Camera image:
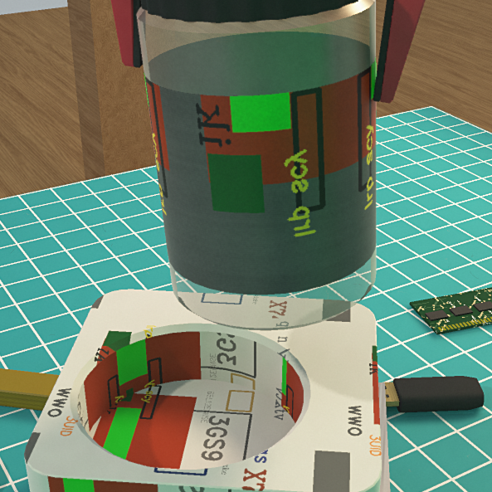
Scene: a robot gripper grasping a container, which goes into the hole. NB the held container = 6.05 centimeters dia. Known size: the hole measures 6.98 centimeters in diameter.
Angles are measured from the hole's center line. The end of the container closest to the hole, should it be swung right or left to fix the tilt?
It should be swung left.
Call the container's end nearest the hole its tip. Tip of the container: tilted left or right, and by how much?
Right by 4°
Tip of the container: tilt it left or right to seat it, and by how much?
Left by 4°
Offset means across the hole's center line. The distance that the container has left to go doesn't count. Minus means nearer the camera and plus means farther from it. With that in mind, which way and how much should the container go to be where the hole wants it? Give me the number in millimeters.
-8 mm
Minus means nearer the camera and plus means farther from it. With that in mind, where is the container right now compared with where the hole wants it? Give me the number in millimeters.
+8 mm
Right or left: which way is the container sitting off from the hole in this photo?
right
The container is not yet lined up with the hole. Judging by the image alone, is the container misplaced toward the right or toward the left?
Toward the right
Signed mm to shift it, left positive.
25 mm
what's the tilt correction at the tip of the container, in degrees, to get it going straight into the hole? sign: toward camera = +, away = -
-2°
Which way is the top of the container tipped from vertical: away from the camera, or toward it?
away
